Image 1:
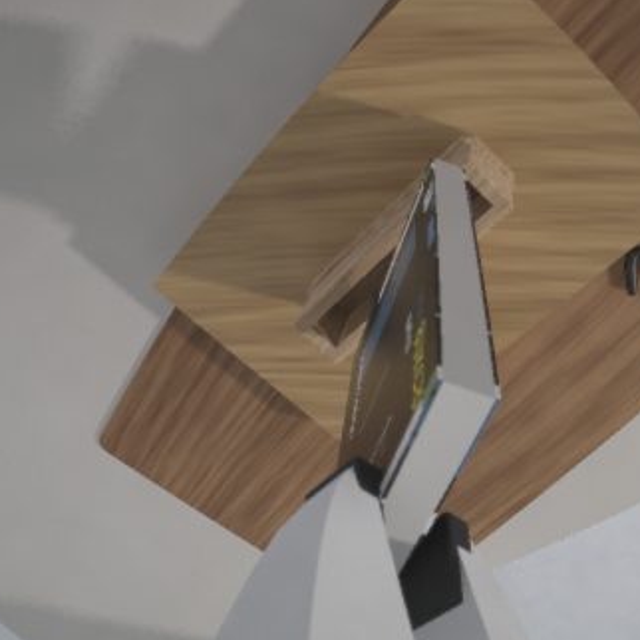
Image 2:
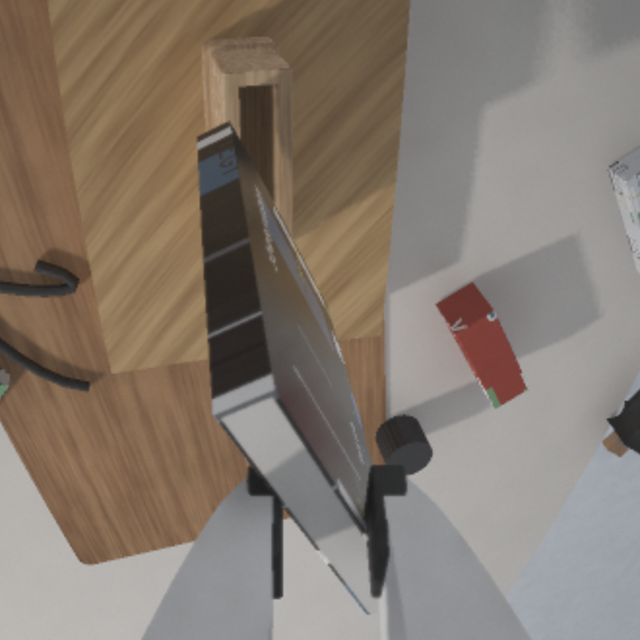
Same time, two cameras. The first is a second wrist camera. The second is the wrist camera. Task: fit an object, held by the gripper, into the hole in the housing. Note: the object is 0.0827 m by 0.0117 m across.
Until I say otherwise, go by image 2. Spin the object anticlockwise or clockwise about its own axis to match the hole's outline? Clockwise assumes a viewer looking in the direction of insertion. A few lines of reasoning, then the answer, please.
Across its tip, its midline runs from (252, 232) to (282, 219)
Matched to the hole, that would run from (250, 227) to (284, 224)
So it's rolled about 24° anticlockwise
Answer: Clockwise

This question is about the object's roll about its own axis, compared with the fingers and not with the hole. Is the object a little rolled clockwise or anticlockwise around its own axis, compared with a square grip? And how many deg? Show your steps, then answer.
Across its tip, its midline runs from (252, 232) to (282, 219)
Square in the fingers, that would run from (250, 227) to (284, 224)
So it's rolled about 24° anticlockwise
Answer: Anticlockwise, 24°

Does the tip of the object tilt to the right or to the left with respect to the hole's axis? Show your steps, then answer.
Tip at (267, 225)
50 mm back along its center line: (285, 307)
If it were straight, that would be at (301, 304)
The difference has a component of 16.2 px to the left
At about 3.43 px/mm, that's 16.2 / 3.43 = 4.7 mm
Its back end leans asin(4.7 / 50) = 5° that way, so its tip points to the right
Answer: Right

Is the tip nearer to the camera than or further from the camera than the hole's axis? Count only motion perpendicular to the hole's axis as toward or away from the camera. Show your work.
Image 2: tip at (267, 225), hole at (260, 197)
Image 1: tip at (405, 268), hole at (397, 268)
Let g be the gap along the axis, d the offset away from image 2's camera, and s the offset to the right in image 2
s ≈ -2.0 mm
In image 2 it looks 10.1 mm out along the axis: 0.46 g + 0.89 d + 0.01 s = 10.1
In image 1 it looks -0.9 mm out along the axis: 0.39 g - 0.91 d - 0.13 s = -0.9
Solving: g = 10.7 mm, d = 5.9 mm
Answer: Further
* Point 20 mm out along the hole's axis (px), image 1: (390, 290)
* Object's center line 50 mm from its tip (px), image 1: (401, 342)
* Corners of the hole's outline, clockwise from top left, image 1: (310, 327), (467, 179), (493, 206), (335, 348)
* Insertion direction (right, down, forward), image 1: [0.17, -0.61, 0.78]
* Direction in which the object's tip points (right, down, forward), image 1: [0.09, -0.66, 0.75]
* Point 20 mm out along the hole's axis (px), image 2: (272, 222)
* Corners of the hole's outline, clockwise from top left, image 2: (238, 86), (278, 83), (279, 292), (246, 296)
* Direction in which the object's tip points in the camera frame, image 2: [-0.12, -0.72, 0.68]
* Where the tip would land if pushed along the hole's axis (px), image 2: (261, 212)
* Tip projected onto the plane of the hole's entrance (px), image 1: (408, 257)

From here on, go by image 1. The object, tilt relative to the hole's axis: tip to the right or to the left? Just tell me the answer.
Left
